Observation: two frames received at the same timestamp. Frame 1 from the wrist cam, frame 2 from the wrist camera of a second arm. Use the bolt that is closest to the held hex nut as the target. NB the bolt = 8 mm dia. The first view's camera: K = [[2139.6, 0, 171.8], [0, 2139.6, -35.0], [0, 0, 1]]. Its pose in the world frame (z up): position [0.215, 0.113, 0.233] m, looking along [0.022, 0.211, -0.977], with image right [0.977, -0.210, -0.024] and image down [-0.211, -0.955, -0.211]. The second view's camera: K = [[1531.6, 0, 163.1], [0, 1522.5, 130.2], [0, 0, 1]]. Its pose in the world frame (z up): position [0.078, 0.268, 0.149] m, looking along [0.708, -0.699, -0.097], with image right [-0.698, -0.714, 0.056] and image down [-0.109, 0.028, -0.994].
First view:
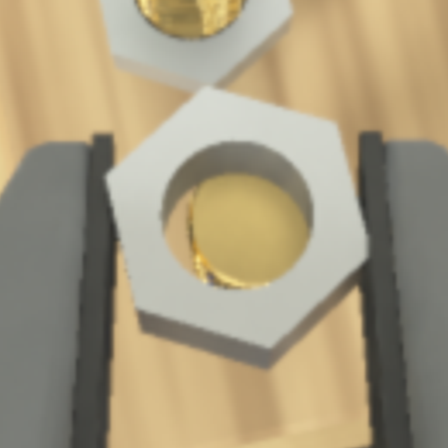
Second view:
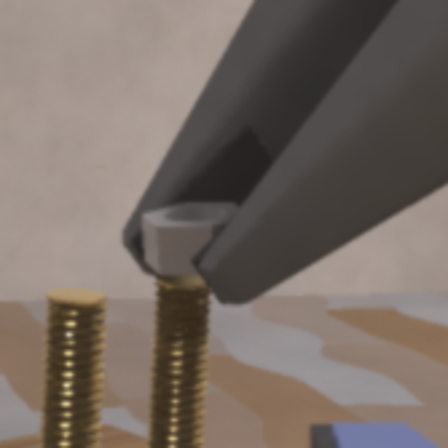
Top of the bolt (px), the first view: [254, 220]
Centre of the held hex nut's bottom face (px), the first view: [236, 244]
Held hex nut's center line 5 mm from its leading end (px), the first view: [237, 222]
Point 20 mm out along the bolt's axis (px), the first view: [260, 182]
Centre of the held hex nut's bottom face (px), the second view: [198, 263]
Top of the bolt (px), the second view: [184, 279]
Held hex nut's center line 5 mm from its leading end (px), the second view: [196, 227]
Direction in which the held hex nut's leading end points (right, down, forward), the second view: [0.07, 0.98, 0.18]
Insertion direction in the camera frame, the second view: [-0.06, 0.99, 0.10]
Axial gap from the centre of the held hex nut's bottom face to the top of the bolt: 2.3 mm
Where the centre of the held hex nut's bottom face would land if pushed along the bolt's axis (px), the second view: [197, 280]
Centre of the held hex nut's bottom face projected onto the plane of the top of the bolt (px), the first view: [236, 247]
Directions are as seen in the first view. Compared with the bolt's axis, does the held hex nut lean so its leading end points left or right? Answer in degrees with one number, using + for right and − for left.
0
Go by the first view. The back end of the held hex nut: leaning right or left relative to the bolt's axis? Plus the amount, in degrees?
0°
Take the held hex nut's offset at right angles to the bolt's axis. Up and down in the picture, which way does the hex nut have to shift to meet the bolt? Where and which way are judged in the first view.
Up
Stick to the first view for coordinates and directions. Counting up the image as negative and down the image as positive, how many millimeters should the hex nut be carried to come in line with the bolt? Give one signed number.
-1.5 mm
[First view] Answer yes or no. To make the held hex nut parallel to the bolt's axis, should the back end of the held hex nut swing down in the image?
Yes
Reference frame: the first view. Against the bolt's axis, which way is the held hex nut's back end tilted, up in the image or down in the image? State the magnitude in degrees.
Up, 9°
